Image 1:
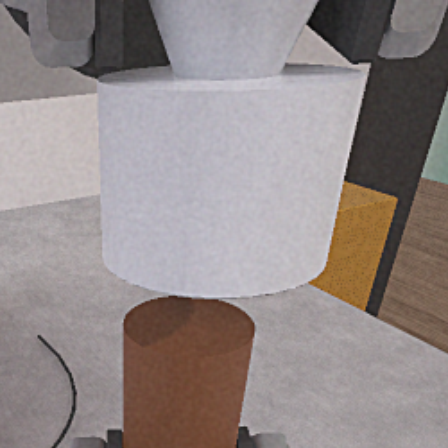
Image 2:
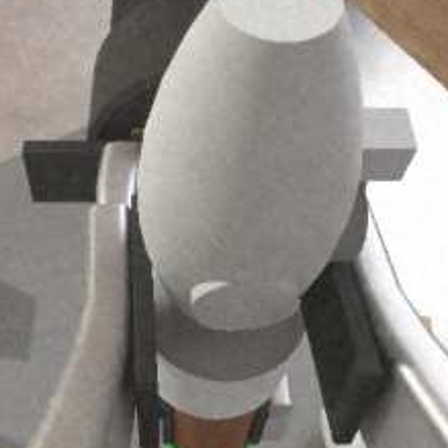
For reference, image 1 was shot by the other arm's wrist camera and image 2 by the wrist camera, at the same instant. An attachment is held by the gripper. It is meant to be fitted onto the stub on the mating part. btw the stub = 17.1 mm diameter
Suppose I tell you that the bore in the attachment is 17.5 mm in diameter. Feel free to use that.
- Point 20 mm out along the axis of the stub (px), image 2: (229, 316)
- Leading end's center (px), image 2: (212, 345)
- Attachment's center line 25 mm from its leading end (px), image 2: (225, 277)
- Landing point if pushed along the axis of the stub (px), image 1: (204, 323)
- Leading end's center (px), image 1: (211, 255)
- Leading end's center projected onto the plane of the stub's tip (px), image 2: (209, 365)
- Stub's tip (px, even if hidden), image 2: (220, 365)
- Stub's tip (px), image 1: (188, 323)
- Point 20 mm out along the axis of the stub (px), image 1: (202, 154)
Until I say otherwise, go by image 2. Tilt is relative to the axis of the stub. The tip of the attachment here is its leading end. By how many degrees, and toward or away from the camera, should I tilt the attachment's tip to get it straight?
1.8 degrees, toward the camera.
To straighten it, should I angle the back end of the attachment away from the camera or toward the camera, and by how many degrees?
Away from the camera, 1.8 degrees
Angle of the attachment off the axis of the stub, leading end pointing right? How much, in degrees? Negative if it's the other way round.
-1.1
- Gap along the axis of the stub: 8.9 mm
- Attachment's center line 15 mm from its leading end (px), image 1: (223, 111)
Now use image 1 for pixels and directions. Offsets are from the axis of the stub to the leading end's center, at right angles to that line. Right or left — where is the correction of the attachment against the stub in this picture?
Left
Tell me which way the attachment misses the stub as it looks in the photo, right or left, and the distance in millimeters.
Right, 2.0 millimeters
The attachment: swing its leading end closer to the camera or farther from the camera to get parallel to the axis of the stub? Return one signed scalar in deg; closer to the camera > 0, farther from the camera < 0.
-1.8
